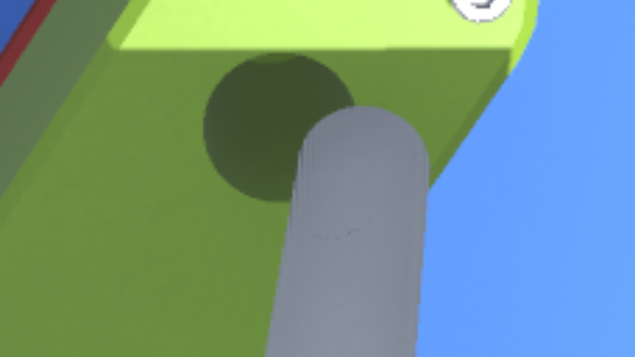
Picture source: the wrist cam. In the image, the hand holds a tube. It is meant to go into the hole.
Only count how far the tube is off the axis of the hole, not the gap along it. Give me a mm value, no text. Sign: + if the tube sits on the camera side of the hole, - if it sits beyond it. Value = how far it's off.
-2.3
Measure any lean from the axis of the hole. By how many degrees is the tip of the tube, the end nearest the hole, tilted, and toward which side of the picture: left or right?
6° to the right
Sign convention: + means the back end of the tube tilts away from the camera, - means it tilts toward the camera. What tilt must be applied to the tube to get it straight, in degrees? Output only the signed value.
-6
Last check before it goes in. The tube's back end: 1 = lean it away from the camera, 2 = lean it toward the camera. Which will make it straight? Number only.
2
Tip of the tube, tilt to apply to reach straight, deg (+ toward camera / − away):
-6°
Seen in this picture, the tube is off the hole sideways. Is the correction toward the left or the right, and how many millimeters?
Toward the left, 5.5 mm
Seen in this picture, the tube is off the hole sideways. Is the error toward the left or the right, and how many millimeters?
Toward the right, 5.5 mm
